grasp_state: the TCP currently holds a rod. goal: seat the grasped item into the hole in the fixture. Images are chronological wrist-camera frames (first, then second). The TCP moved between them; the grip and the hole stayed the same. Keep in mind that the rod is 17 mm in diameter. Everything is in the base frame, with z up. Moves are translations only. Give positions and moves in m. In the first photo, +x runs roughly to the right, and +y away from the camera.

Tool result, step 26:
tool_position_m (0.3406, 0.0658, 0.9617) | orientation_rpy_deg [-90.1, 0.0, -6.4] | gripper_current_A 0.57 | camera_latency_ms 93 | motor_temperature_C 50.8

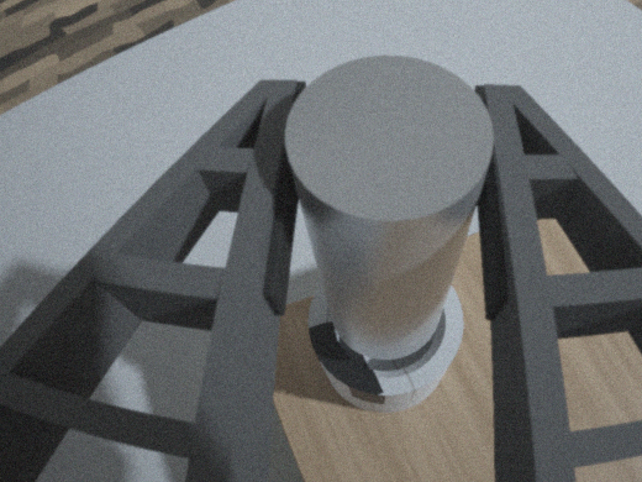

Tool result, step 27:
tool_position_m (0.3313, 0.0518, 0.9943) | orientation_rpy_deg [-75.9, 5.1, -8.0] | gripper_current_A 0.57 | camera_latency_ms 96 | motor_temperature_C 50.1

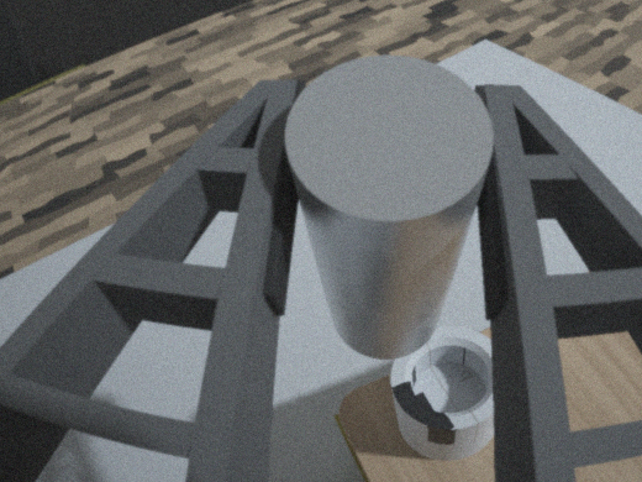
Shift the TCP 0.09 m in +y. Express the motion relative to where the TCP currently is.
(0.0000, 0.0900, 0.0000)
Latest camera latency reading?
96 ms
